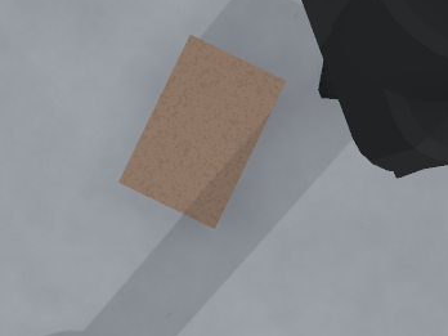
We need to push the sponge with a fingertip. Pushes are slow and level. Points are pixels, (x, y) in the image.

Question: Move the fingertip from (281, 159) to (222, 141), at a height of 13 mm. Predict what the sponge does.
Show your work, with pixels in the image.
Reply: In the image, it goes mostly left.
The center of mass is at (202, 134).
The push's line passes through the center of mass.
Pushing left, through the center of mass, slides it with almost no turn.
Answer: It slides along with almost no turn.
